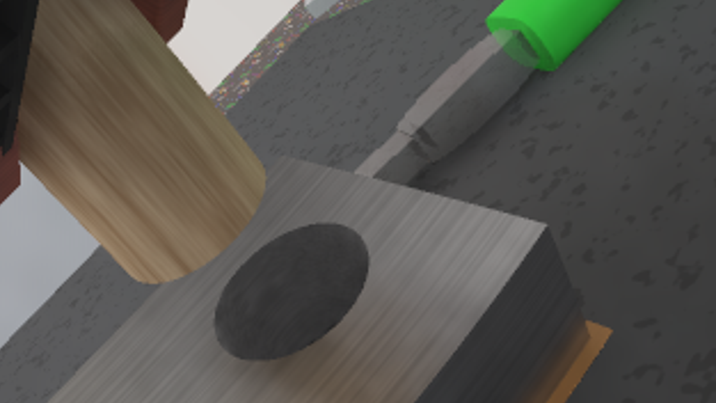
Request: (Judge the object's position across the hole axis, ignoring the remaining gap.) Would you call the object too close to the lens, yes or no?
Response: No
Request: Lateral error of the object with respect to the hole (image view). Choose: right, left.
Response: Left
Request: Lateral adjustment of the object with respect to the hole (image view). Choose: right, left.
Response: Right
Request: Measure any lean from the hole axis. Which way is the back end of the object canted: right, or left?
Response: It's canted left.
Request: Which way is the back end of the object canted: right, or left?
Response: It's canted left.
